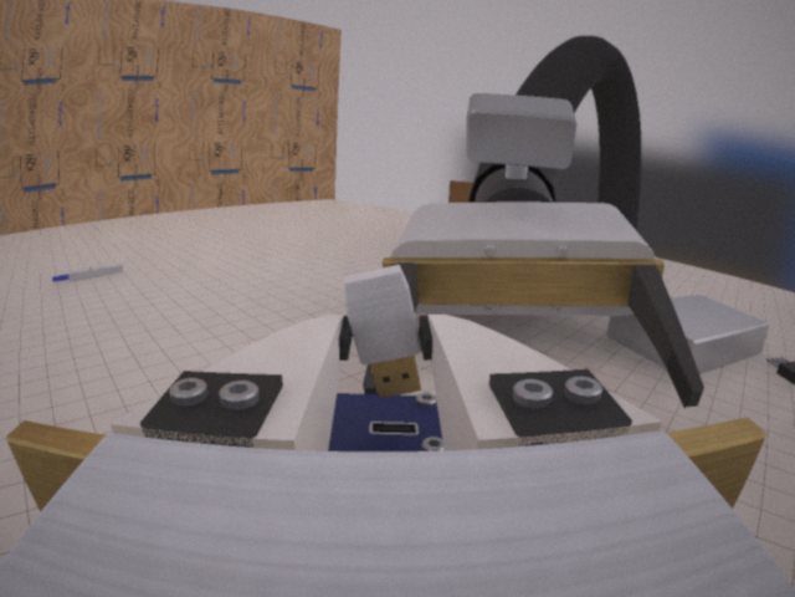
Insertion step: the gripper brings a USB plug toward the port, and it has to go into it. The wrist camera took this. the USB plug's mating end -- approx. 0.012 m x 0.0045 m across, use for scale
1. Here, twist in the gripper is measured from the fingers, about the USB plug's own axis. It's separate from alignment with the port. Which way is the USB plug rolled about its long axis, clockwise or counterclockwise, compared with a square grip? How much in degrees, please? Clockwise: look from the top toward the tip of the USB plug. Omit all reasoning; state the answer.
0°
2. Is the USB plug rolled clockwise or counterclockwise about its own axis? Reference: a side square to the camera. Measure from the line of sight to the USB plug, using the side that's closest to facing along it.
Clockwise
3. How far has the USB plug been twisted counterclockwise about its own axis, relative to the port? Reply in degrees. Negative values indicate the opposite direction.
0
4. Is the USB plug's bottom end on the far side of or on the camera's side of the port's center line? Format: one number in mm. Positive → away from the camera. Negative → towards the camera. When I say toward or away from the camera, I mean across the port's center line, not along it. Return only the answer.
+5
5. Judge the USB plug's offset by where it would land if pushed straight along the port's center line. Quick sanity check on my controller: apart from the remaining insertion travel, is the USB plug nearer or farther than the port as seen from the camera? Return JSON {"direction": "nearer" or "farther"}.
{"direction": "farther"}
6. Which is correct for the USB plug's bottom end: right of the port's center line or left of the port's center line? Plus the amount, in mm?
1 mm right
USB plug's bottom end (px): [399, 391]
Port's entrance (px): [393, 428]
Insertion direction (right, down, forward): [-0.04, 0.96, 0.29]
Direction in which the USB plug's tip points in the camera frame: [0.21, 0.93, 0.29]
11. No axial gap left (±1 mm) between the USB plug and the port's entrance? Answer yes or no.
No
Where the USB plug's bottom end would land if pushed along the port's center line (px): [398, 418]
